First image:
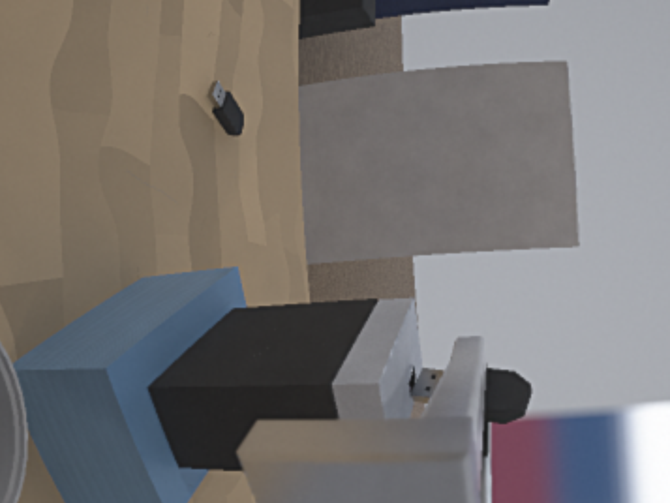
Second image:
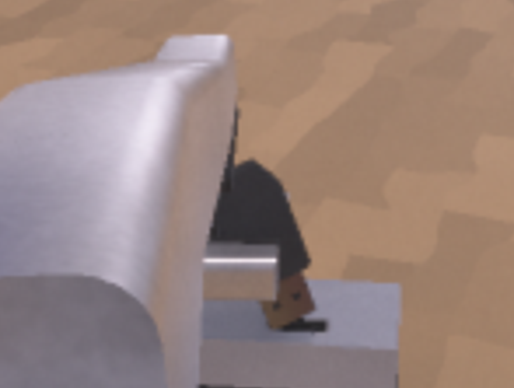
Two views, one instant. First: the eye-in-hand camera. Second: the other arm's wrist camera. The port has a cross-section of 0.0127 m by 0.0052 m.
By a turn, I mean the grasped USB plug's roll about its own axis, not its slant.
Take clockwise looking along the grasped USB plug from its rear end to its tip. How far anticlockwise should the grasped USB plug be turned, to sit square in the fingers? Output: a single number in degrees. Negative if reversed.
-24
